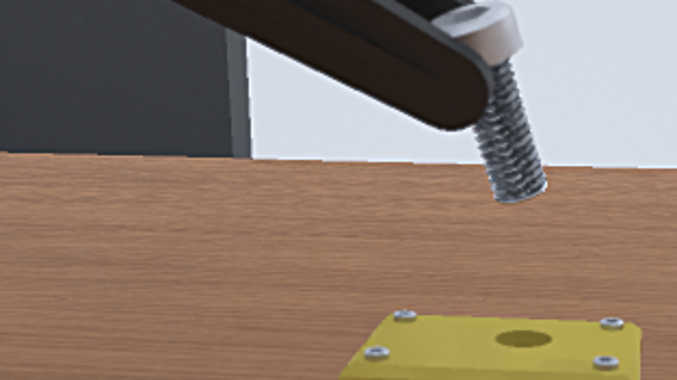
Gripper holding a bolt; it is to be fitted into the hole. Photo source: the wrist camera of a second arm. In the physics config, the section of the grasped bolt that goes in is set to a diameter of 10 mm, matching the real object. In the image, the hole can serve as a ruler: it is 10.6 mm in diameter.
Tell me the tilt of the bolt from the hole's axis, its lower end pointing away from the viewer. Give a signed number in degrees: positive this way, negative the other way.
12

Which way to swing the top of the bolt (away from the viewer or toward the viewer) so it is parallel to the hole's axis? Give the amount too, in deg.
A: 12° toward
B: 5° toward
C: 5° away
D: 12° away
D

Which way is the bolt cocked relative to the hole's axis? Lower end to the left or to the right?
Right

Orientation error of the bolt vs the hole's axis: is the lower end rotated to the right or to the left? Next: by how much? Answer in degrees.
17° right
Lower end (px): (521, 193)
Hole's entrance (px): (523, 338)
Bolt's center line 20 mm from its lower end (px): (488, 87)
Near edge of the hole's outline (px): (523, 347)
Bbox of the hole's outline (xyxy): [494, 330, 552, 347]
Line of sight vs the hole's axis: 73°
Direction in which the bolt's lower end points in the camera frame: [0.28, 0.85, 0.44]
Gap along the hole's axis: 27 mm
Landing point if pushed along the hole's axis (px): (521, 340)
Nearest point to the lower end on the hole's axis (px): (524, 191)
